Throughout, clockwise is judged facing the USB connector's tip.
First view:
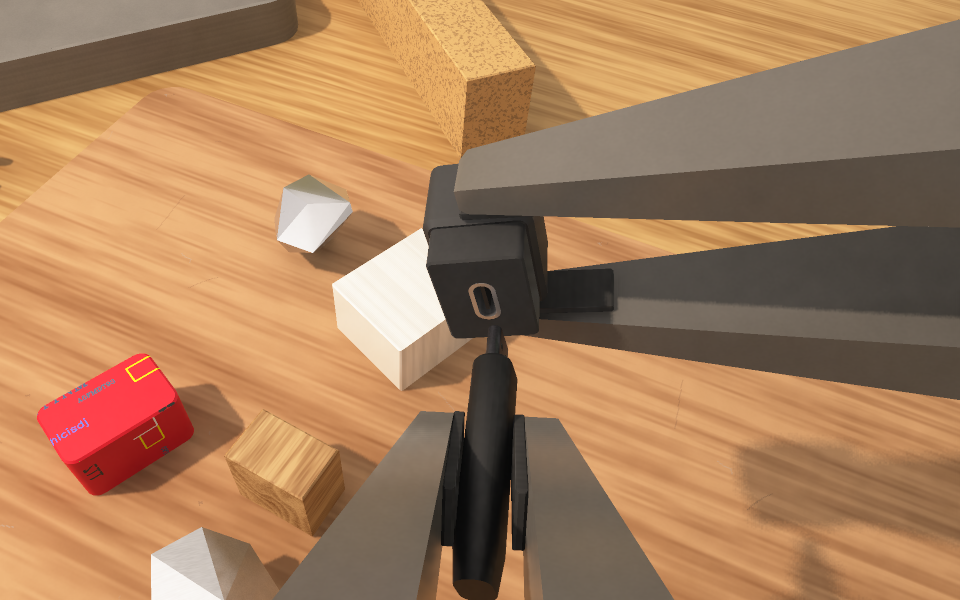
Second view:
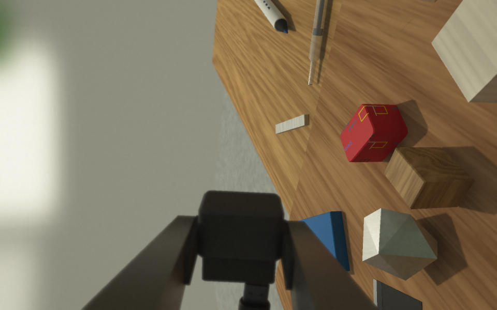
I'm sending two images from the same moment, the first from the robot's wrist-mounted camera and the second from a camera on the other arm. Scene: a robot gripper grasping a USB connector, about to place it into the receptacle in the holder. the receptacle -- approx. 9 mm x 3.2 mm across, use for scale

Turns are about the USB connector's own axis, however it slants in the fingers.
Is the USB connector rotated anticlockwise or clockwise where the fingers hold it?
Clockwise
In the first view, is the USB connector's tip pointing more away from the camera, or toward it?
Away
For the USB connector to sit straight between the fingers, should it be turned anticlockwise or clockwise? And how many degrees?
Anticlockwise, 14°
